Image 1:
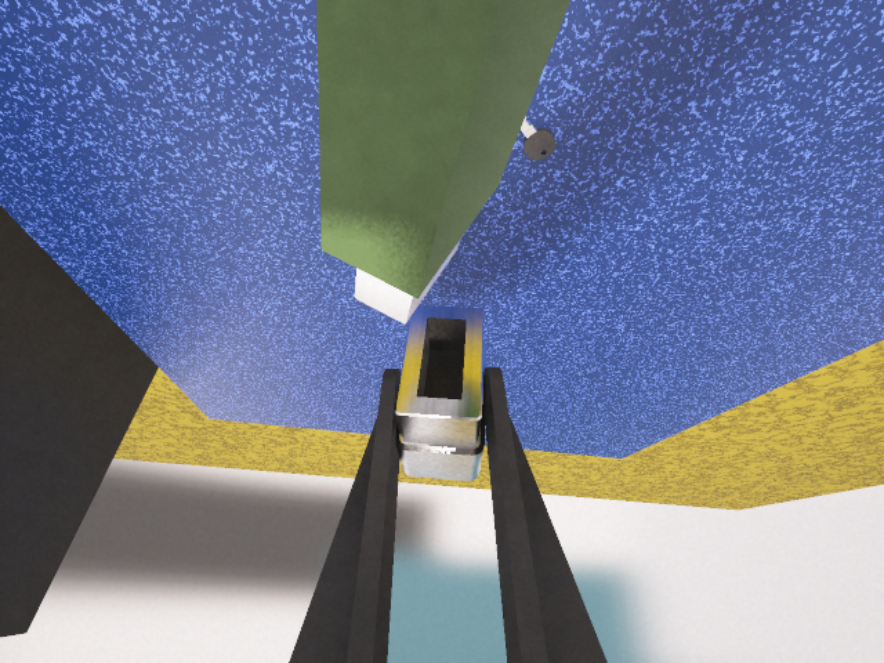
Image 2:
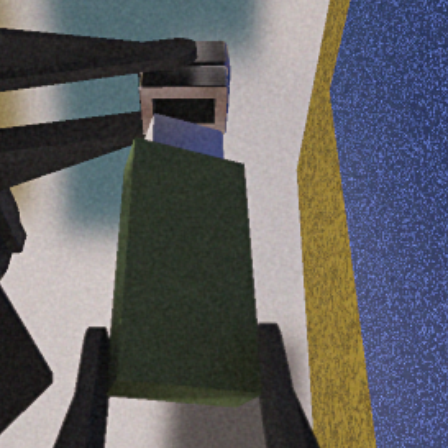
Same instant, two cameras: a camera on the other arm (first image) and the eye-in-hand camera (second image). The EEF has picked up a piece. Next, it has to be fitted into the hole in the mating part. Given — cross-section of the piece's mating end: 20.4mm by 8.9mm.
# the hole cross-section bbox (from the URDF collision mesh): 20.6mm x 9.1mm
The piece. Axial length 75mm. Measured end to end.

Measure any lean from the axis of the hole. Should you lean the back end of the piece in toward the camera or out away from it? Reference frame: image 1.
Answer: away
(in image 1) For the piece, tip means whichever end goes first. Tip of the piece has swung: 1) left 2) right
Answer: 1
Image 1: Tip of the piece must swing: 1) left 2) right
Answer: 2
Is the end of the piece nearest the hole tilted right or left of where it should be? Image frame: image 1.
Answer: left
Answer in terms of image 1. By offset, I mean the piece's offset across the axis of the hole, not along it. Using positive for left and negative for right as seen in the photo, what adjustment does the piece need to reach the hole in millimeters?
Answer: -5.3 mm
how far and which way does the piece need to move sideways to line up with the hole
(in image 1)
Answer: 5.3 mm right
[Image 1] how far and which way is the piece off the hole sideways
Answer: 5.3 mm left
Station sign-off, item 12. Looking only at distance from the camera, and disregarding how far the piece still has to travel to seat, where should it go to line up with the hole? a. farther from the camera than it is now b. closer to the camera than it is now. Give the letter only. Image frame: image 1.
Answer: b
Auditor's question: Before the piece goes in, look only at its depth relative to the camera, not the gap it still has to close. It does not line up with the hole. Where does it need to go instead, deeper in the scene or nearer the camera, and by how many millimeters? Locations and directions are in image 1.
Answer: Nearer the camera, 1.1 mm
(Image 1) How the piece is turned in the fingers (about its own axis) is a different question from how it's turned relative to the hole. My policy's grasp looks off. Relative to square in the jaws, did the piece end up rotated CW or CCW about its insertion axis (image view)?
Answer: CW
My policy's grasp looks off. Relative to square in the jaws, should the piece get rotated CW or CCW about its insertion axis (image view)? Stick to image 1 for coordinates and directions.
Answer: CCW
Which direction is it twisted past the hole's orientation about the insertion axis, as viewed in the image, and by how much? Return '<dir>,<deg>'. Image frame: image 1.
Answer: clockwise,20
